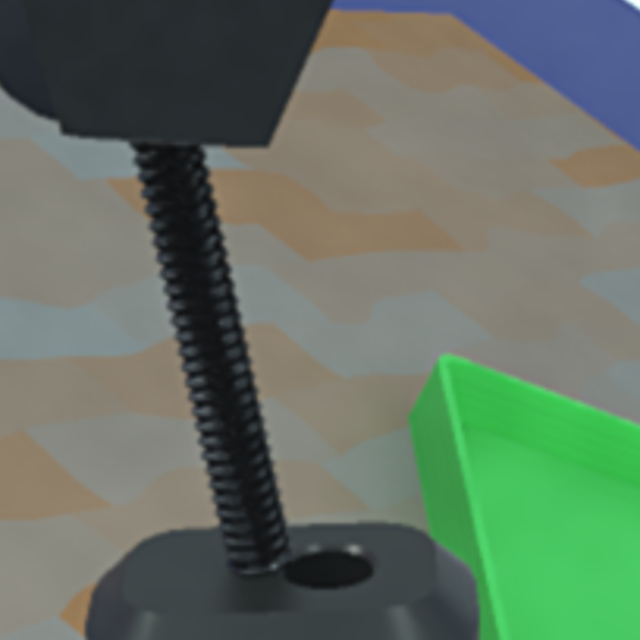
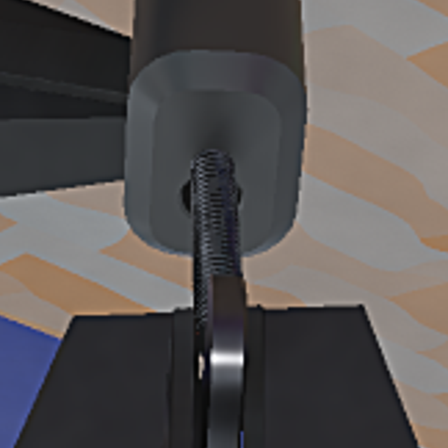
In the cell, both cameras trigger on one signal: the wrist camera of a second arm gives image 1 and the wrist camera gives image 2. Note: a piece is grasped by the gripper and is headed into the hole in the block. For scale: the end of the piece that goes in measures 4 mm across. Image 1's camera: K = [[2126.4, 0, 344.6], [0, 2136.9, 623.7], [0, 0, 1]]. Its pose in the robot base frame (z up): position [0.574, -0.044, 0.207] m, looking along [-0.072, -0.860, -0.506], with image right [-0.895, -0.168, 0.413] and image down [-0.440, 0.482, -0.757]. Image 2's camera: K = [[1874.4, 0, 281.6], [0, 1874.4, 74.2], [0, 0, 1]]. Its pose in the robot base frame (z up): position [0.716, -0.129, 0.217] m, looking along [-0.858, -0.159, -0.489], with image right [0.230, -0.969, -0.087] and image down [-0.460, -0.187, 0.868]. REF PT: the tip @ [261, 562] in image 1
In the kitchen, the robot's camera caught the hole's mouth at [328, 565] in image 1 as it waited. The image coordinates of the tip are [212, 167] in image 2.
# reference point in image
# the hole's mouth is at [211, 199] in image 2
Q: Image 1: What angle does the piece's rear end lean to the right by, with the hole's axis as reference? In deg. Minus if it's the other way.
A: -8
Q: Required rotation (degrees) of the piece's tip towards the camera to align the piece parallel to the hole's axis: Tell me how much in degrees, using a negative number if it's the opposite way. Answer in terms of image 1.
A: -1
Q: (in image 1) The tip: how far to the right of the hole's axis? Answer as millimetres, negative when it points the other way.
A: -3.9
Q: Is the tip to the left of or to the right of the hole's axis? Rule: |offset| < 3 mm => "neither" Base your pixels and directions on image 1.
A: Left
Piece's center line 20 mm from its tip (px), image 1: [186, 230]
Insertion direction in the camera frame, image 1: [0.04, 0.87, 0.48]
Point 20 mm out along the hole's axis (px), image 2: [209, 356]
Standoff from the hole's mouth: 0.4 mm
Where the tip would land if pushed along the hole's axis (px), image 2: [212, 164]
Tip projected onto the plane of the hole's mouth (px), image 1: [261, 568]
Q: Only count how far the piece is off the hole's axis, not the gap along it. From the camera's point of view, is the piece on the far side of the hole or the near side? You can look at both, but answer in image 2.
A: The near side
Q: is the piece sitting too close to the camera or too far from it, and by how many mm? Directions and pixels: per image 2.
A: too close to the camera, 3.9 mm
